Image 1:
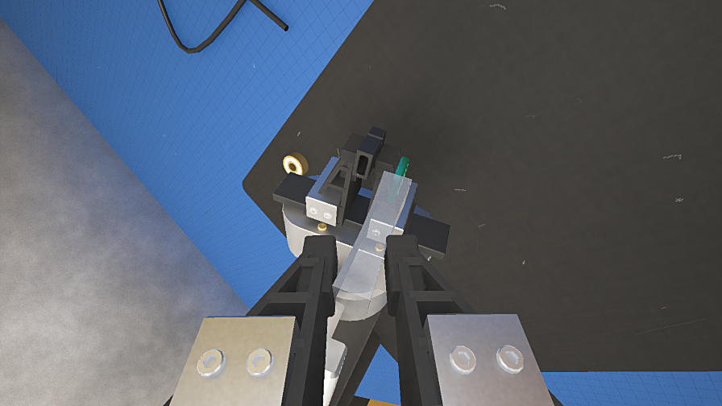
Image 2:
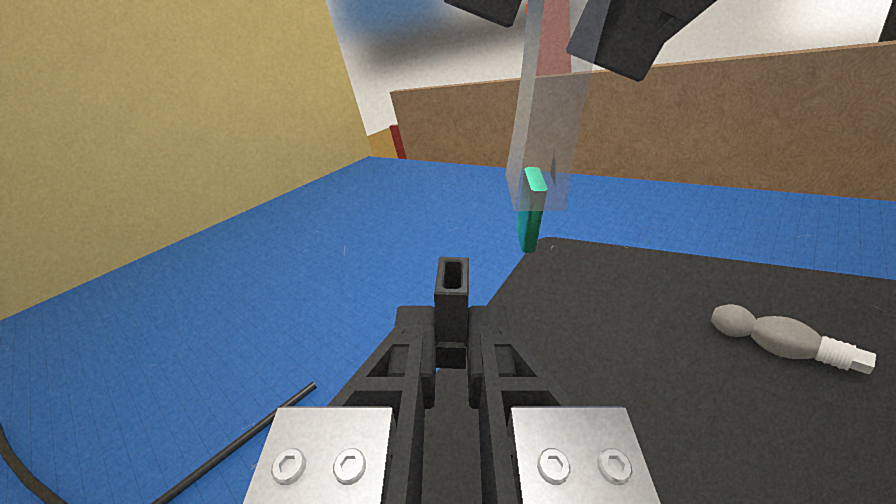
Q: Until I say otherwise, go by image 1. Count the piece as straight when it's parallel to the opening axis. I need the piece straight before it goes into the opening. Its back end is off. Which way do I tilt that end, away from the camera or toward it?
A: Toward the camera.

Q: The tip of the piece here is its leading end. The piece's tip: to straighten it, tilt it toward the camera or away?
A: Away, by 8°.

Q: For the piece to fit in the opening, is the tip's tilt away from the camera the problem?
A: No

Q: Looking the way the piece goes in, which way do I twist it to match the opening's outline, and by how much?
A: Clockwise, 3°

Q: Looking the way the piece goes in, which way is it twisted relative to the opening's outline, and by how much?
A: Counterclockwise, 3°

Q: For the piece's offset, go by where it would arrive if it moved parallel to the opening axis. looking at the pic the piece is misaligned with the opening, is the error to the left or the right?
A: to the right

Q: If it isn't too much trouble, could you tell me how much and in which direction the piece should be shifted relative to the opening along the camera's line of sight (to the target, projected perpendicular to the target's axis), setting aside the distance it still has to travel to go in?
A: 11.4 mm away from the camera

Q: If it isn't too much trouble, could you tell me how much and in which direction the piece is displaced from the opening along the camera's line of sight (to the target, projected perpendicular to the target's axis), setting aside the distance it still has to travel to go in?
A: 11.4 mm toward the camera

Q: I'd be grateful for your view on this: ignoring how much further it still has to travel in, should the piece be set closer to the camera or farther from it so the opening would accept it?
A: farther

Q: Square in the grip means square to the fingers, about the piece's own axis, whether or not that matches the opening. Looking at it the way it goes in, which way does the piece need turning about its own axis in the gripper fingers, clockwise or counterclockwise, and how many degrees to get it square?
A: 6° counterclockwise
